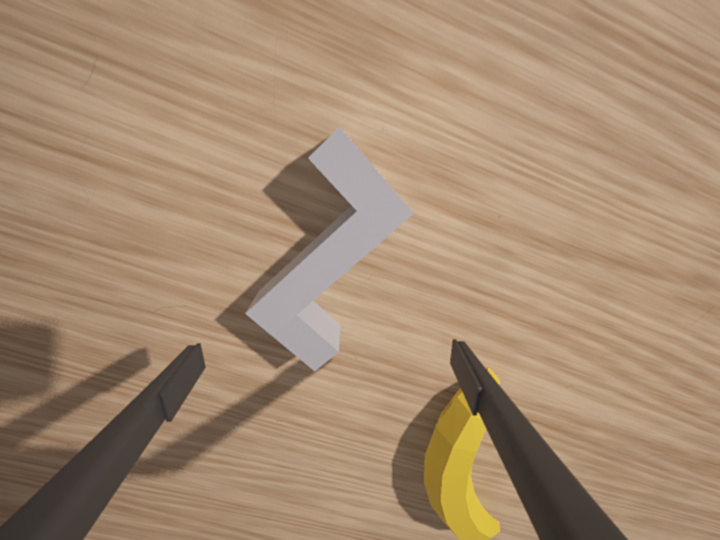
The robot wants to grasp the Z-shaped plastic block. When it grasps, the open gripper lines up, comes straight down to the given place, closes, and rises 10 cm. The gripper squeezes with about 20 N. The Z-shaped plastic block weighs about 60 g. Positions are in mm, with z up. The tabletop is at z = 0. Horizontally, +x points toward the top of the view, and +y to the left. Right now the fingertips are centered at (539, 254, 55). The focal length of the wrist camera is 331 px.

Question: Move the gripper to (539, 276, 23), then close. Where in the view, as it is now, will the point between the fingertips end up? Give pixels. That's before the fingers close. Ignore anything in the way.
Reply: (288, 315)

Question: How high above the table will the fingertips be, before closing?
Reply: 23 mm

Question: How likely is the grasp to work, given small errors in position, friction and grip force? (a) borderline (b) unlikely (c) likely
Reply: c

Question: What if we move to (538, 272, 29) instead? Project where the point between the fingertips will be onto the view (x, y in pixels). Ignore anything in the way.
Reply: (295, 322)

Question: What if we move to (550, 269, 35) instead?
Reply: (298, 306)
